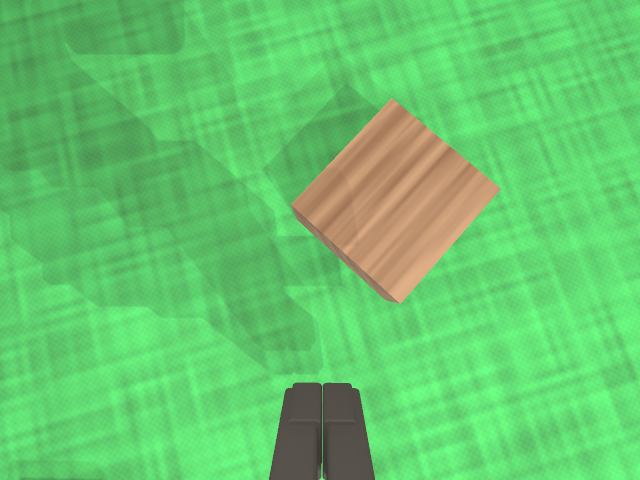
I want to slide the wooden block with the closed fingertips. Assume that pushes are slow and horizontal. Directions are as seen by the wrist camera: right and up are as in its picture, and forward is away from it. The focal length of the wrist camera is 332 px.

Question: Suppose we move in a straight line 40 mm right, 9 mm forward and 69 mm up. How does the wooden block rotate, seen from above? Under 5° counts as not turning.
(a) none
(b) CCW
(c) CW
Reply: b
